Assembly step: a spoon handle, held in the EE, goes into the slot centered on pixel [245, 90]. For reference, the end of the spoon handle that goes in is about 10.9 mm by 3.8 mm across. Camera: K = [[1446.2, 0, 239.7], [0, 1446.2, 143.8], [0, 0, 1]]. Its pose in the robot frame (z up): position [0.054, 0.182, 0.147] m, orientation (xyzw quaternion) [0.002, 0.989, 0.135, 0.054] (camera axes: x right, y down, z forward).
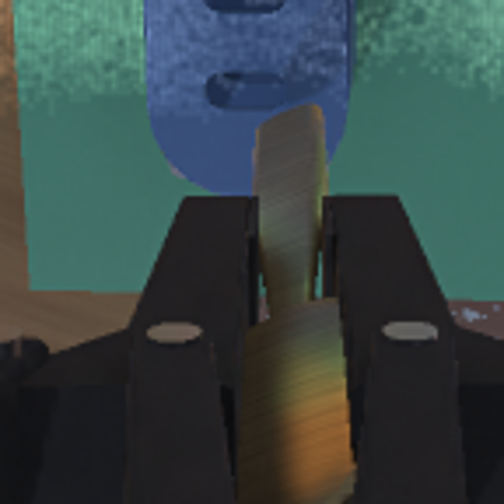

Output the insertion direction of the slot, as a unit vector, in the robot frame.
[0.00, 0.00, -1.00]
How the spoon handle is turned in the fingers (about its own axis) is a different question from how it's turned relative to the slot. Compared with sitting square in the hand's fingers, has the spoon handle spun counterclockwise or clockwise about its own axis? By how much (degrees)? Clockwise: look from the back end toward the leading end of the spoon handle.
24° counterclockwise
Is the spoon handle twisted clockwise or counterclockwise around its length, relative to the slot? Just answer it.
Counterclockwise
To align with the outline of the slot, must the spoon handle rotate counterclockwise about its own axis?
No
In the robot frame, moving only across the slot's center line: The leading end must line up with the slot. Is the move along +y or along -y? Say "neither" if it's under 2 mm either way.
-y
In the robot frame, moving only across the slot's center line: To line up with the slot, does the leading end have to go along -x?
No
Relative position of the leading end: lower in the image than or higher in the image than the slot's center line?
Lower
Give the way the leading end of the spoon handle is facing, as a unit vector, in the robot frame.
[0.08, -0.05, -1.00]
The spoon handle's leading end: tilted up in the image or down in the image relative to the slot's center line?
Up
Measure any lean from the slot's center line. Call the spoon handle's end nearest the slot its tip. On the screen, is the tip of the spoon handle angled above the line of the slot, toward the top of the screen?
Yes
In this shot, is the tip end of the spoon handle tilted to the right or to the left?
It's tilted to the left.
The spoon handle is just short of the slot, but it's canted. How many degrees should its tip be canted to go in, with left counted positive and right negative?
-4°
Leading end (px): (289, 116)
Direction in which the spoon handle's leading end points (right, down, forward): [0.03, -0.32, 0.95]
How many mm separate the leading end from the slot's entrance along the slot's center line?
Can't tell exactly from nearly end-on: probably 0 to 15 mm. A side view would settle it.
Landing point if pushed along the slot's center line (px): (290, 111)
